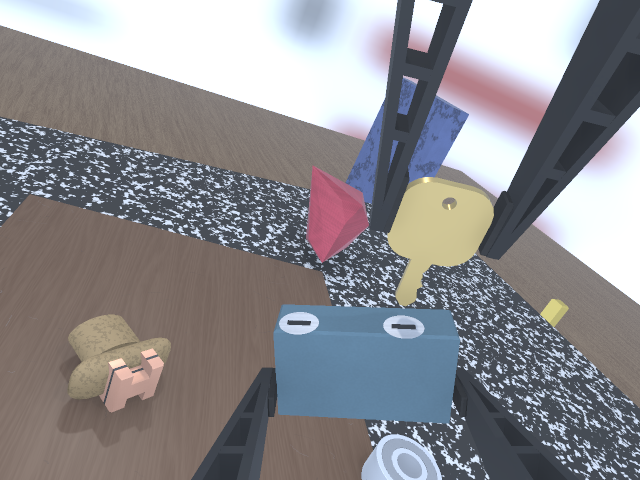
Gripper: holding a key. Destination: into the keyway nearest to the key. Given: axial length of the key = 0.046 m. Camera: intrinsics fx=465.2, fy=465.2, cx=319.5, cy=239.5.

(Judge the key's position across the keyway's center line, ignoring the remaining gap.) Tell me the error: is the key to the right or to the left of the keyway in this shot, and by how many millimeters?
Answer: To the left, 1 millimeter

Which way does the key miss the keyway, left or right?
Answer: left

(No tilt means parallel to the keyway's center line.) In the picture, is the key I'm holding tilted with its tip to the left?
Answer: Yes

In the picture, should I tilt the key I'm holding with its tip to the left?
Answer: No

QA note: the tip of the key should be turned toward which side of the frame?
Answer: Right

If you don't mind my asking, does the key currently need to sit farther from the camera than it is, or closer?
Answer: closer

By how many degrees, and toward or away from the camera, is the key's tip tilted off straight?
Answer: 11 degrees, away from the camera.

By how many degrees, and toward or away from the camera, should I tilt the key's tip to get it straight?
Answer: 11 degrees, toward the camera.
